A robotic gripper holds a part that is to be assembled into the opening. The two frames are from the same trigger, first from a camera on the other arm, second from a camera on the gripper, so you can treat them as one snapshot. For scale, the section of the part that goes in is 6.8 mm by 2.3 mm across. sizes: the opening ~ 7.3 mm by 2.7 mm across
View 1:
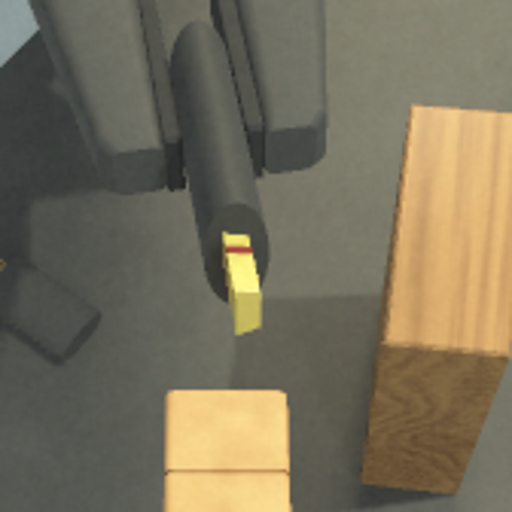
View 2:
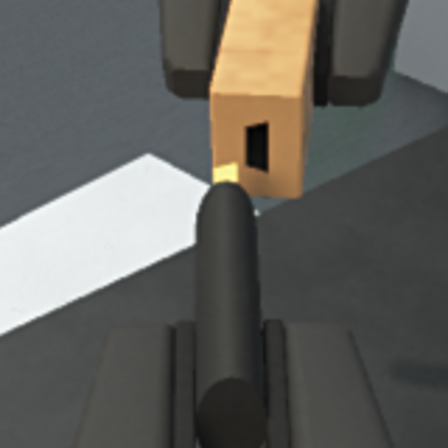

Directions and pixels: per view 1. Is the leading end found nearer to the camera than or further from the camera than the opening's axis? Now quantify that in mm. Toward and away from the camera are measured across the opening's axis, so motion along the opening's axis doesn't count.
Nearer, 3 mm
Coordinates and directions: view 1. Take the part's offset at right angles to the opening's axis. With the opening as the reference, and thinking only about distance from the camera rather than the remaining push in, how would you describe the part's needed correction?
Further from the camera
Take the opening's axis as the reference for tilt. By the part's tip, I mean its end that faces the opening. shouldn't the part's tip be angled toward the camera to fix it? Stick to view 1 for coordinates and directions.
no
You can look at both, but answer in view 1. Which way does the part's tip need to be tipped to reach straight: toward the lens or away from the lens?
Away from the lens, by 5°.
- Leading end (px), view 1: (247, 312)
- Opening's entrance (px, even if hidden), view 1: (224, 430)
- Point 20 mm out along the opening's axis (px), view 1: (223, 246)
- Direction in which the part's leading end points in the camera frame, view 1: [0.14, 0.87, -0.48]
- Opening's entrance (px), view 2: (256, 147)
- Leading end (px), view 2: (224, 186)
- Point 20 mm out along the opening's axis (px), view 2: (234, 267)
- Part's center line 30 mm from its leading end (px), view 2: (230, 422)
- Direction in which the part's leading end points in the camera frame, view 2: [-0.02, -0.75, 0.67]
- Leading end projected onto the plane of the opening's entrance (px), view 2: (237, 125)
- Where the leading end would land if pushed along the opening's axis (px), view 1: (249, 415)
